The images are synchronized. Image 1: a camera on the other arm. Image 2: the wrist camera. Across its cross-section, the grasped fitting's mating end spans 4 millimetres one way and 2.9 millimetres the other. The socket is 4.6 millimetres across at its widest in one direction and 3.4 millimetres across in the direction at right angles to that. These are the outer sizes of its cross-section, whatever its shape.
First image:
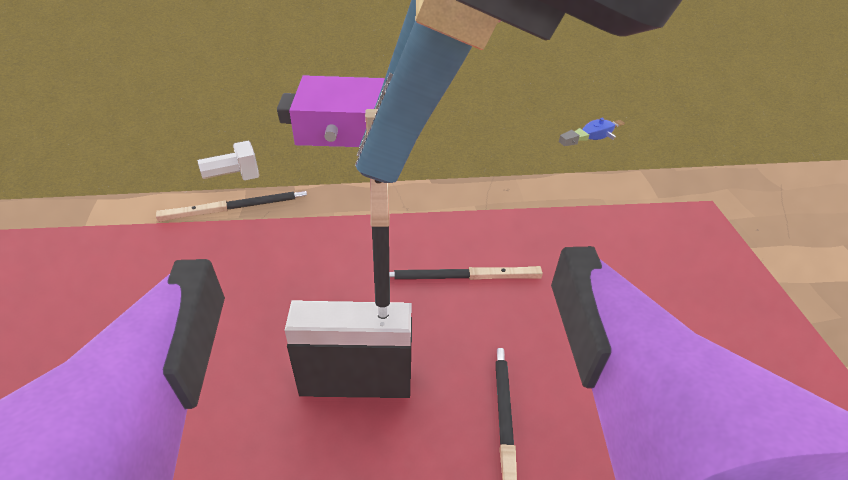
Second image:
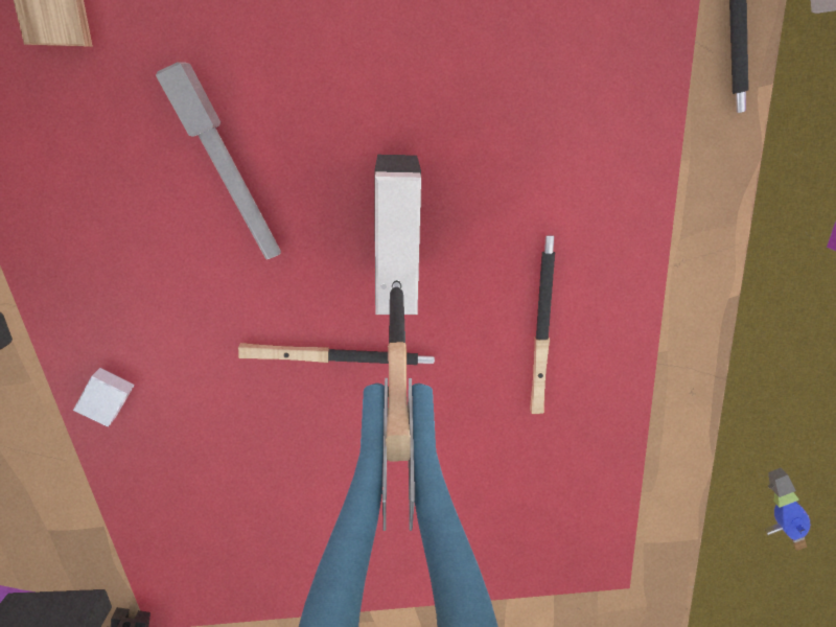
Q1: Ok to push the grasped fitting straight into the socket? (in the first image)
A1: Not yet. Turn the grasped fitting 2° clockwise, as seen from its tail end. Then push it straight in.

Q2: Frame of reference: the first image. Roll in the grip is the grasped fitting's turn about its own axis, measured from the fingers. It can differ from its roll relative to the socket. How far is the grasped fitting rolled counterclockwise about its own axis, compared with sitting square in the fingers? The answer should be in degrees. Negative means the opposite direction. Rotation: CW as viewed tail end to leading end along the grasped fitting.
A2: 2
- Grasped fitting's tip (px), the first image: [383, 315]
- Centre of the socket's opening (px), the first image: [382, 315]
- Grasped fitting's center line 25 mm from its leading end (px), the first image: [381, 273]
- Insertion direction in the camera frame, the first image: [-0.03, 0.73, 0.68]
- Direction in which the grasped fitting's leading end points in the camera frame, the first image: [-0.03, 0.73, 0.68]
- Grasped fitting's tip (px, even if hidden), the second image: [396, 286]
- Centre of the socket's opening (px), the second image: [396, 286]
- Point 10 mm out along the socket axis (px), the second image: [396, 296]
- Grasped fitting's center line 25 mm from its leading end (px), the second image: [396, 314]
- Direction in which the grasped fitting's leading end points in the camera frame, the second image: [-0.04, -0.41, 0.91]
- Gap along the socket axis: 0.2 mm
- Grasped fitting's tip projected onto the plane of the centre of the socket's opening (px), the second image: [396, 286]
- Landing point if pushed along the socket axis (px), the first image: [383, 315]
